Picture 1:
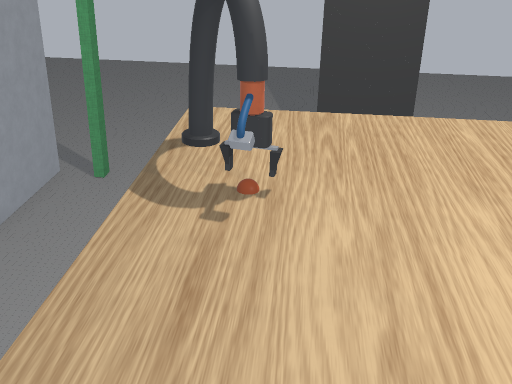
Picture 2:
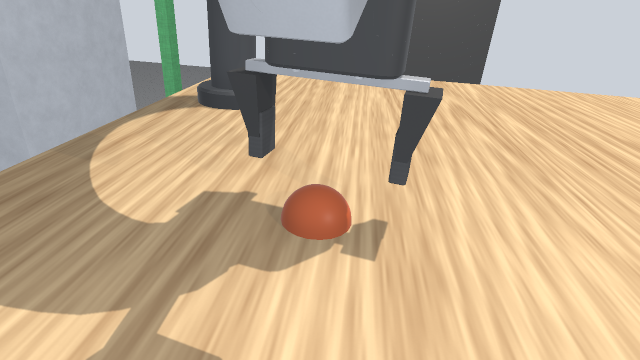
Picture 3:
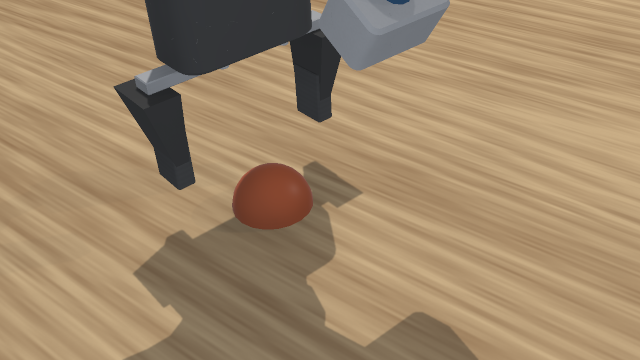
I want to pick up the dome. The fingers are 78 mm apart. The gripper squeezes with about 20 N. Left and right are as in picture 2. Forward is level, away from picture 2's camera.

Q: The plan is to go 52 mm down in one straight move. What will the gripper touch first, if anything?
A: The table
